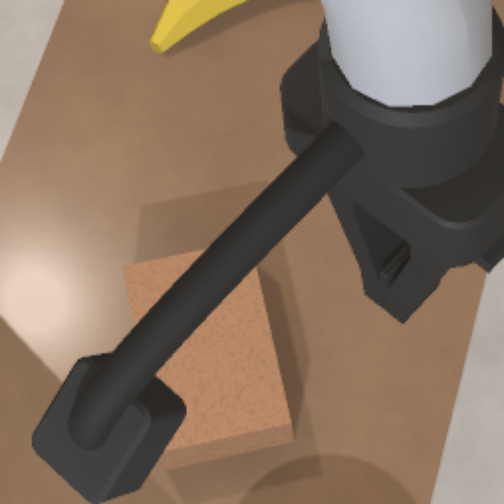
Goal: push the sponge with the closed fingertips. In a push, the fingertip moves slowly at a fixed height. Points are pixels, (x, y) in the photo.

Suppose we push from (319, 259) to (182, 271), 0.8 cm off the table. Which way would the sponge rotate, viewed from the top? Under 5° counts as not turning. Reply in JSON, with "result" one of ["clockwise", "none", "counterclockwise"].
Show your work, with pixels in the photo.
In the photo, it goes mostly left.
The center of mass is at (208, 353). Projected to the push's height, it's at (209, 358).
The push's line passes above the center of mass.
Pushing left, above the center of mass, turns it counterclockwise.
Answer: {"result": "counterclockwise"}
